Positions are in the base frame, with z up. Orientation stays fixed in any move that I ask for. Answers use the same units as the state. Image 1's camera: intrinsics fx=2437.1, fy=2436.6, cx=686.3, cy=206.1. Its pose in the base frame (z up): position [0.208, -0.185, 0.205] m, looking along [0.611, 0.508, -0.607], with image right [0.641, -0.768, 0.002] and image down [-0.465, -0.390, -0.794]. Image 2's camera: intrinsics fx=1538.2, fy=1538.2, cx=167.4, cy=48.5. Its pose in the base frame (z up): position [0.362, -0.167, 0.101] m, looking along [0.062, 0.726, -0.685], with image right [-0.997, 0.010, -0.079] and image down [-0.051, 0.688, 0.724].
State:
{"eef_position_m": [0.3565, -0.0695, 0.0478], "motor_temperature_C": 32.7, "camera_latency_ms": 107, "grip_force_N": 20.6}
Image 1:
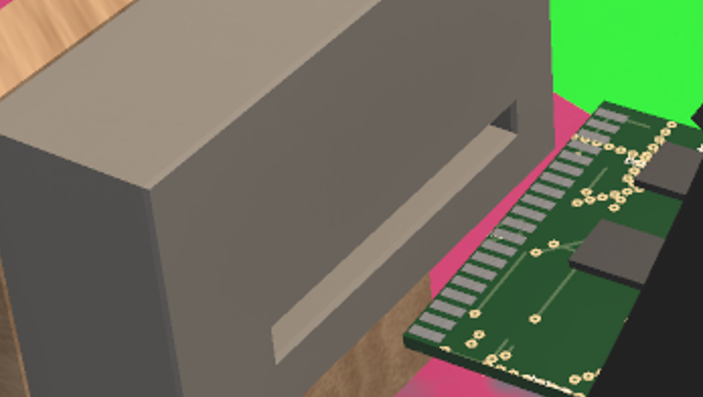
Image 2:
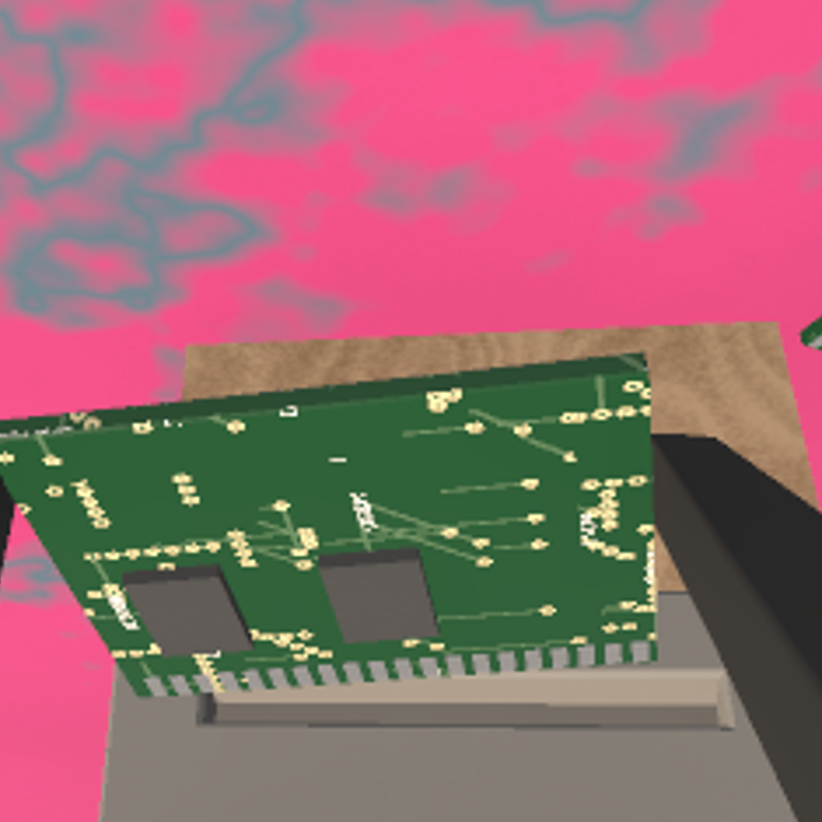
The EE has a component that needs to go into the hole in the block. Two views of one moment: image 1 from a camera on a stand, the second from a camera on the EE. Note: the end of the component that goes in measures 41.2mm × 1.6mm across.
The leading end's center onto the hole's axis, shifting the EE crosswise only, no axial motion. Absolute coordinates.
[0.3519, -0.0704, 0.0461]
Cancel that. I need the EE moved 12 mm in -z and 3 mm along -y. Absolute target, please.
[0.3565, -0.0725, 0.0358]
